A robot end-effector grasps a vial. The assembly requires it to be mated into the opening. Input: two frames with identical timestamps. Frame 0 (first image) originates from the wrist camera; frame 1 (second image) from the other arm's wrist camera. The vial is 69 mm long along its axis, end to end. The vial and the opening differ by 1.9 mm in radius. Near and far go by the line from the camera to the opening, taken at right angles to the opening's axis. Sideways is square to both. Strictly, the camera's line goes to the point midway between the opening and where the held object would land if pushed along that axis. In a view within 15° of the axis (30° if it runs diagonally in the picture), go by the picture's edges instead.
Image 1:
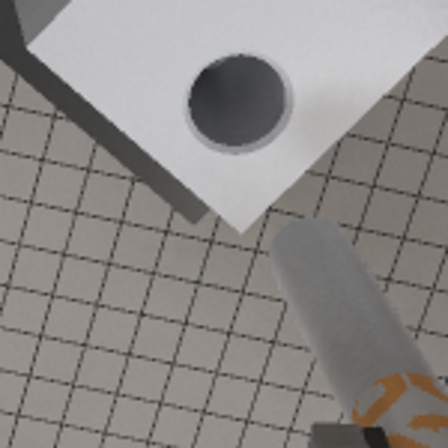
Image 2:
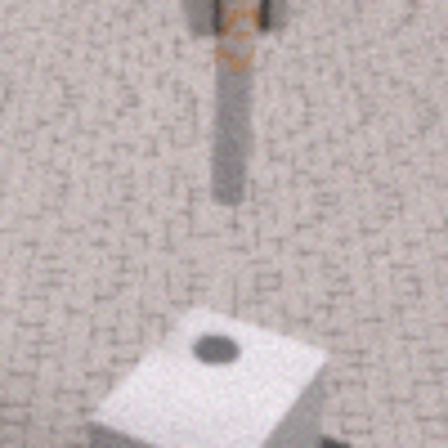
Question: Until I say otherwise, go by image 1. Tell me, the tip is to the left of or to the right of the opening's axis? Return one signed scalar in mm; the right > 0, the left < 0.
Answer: -1.5
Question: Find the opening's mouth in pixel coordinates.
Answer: (238, 102)
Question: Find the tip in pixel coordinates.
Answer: (308, 251)
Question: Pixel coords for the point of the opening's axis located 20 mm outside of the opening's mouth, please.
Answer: (271, 159)
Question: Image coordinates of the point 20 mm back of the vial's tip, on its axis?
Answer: (358, 339)
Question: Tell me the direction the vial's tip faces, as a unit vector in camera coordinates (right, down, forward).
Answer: [0.00, -0.31, 0.95]
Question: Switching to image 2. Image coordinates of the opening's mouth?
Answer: (216, 347)
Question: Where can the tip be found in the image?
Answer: (227, 197)
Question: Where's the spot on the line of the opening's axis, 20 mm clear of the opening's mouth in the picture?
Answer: (220, 282)
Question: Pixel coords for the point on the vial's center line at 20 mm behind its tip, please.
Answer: (231, 121)
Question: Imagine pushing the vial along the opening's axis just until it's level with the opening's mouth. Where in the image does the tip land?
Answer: (219, 344)
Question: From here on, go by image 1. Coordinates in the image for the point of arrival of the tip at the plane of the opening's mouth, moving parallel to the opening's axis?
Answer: (229, 112)
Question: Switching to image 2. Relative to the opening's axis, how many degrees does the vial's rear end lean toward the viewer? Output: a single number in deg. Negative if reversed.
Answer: 0
